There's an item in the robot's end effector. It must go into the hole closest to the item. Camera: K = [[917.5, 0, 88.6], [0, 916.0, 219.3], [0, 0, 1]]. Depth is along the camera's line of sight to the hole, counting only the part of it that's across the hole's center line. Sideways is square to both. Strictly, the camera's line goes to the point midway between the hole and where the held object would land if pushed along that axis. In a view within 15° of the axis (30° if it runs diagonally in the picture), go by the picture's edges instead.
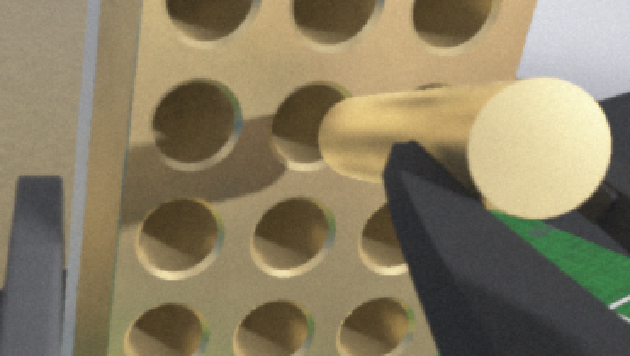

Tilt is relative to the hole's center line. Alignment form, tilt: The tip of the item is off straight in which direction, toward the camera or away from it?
The tip is off straight by 21.7° away from the camera.

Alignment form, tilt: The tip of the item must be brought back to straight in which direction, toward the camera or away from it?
The tip must be brought back 21.7° toward the camera.

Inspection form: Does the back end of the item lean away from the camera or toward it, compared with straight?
The back end leans 21.7° toward the camera.

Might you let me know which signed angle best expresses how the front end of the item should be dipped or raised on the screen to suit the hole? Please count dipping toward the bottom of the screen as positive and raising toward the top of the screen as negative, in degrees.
-8.1°

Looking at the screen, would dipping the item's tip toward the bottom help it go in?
No

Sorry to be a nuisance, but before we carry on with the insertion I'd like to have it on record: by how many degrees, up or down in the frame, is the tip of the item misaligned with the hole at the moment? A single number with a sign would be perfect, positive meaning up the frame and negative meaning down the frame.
-8.1°

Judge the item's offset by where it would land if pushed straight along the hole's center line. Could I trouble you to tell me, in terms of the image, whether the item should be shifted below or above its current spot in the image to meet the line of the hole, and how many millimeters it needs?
Below, 5.6 mm
